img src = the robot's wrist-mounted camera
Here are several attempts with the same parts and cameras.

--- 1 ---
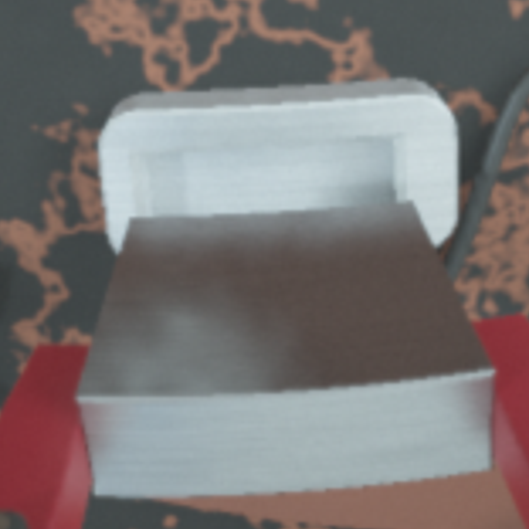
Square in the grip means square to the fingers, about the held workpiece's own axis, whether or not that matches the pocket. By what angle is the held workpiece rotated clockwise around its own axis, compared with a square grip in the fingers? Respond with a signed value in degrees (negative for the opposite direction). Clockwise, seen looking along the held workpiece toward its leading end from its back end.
0.0

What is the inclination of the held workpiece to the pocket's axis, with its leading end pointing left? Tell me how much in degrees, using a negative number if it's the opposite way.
0.0

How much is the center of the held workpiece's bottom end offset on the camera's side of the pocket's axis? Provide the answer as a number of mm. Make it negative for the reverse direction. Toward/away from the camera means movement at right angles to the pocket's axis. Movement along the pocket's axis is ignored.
0.0

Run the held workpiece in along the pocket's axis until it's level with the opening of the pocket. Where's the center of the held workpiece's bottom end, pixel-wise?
(270, 194)

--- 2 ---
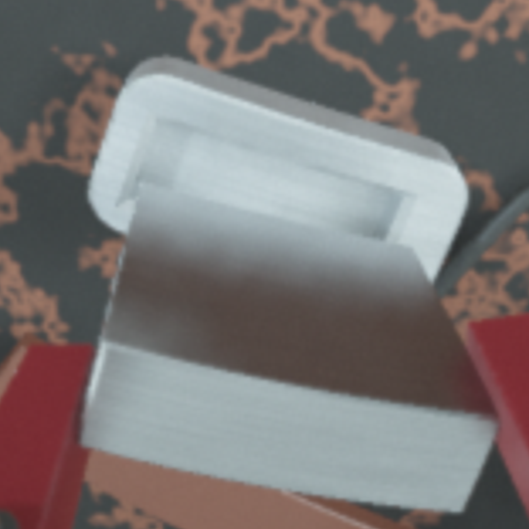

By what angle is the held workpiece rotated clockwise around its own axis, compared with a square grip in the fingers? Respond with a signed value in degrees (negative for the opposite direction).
19.5

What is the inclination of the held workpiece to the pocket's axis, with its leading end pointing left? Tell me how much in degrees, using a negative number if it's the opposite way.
2.5

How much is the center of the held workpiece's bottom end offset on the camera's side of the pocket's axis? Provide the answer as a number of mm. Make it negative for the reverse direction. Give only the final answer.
0.0

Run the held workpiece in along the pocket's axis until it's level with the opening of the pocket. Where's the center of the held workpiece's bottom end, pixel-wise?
(265, 204)

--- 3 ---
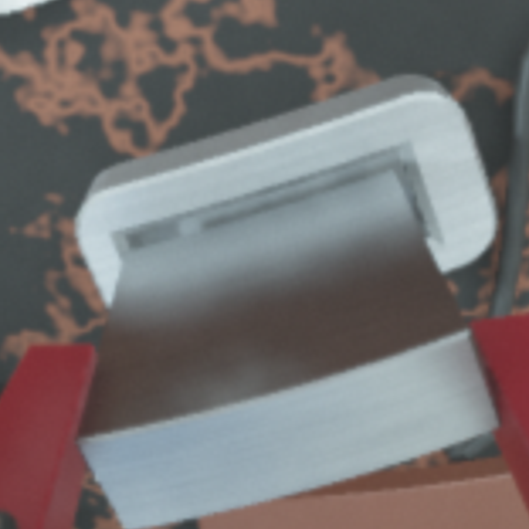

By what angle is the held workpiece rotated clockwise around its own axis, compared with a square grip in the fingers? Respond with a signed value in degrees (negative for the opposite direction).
-15.3

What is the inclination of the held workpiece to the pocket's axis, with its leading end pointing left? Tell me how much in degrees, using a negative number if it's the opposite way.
0.2

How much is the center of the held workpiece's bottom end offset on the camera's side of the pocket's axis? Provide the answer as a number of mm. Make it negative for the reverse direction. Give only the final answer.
-0.2

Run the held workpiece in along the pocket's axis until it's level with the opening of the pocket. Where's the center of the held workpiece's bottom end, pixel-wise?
(272, 246)

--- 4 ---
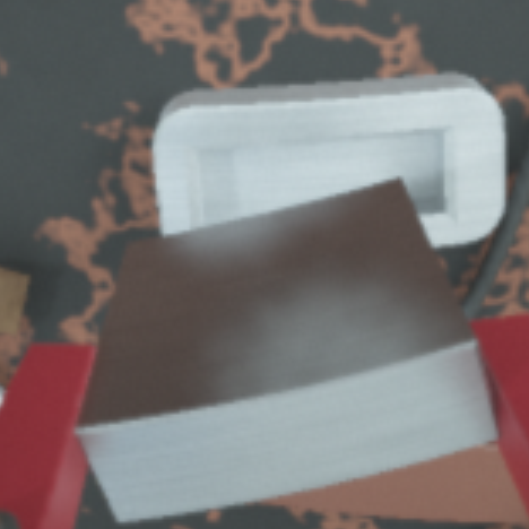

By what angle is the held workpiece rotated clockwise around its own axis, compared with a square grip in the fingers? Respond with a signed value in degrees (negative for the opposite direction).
-11.7

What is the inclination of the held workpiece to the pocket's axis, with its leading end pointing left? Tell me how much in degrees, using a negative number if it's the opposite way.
-0.2

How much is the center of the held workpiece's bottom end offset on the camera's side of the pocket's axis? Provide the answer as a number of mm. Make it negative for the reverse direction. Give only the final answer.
1.4

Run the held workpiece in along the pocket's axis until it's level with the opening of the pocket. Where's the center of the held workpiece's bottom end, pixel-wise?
(270, 189)

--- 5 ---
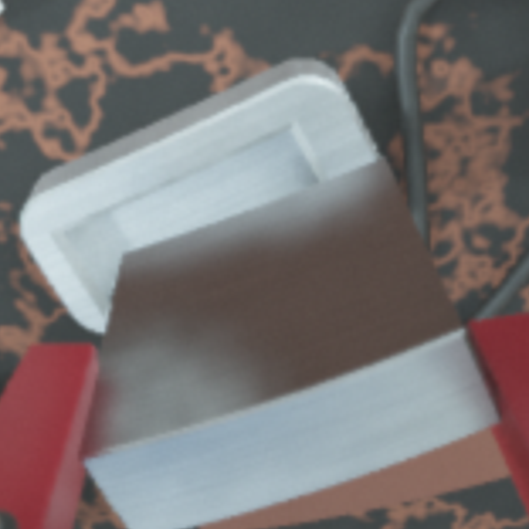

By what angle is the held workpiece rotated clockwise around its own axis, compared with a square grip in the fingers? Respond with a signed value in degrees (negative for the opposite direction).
-18.7

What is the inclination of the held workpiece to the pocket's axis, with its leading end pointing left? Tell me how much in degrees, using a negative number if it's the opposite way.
0.0

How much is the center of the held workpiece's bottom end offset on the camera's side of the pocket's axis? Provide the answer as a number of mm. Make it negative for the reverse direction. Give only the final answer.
6.8

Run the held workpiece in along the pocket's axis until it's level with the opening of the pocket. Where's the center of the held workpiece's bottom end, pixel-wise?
(264, 194)

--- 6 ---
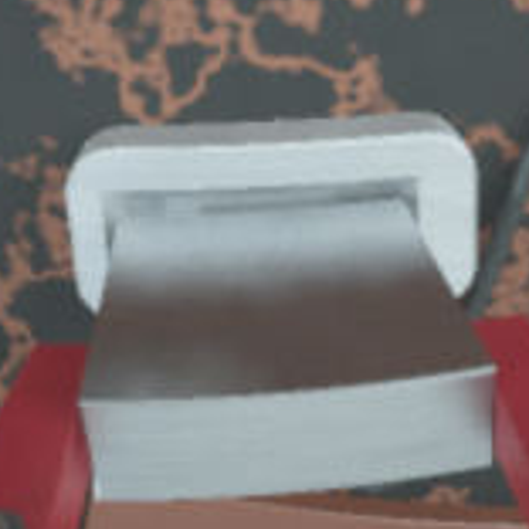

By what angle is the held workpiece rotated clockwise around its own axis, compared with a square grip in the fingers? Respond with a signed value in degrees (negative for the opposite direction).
0.0

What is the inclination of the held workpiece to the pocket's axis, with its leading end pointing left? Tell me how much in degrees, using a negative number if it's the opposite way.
2.2

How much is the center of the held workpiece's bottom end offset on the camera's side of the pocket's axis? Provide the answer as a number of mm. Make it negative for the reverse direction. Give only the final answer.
0.0

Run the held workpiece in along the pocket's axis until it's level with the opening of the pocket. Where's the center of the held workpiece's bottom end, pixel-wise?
(263, 244)
